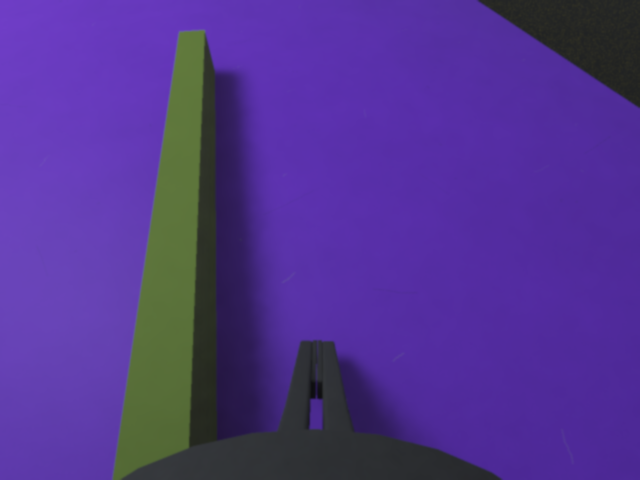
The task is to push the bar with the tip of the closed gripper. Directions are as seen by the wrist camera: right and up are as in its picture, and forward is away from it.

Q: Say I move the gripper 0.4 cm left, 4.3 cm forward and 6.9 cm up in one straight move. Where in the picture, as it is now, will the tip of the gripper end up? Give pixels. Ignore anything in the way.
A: (310, 190)

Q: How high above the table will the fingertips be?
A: 1.3 cm

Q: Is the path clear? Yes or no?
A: Yes
